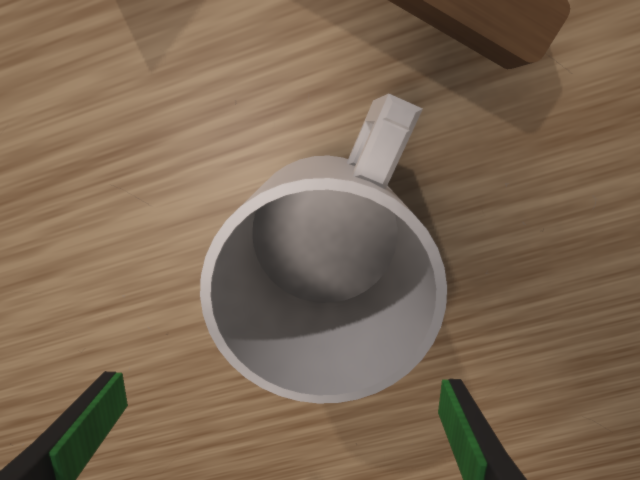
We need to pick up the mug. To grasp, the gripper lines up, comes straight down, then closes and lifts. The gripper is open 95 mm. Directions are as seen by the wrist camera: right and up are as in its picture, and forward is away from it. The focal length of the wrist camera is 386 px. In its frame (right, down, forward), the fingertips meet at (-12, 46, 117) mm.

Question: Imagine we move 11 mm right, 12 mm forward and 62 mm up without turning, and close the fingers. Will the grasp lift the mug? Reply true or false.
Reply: false
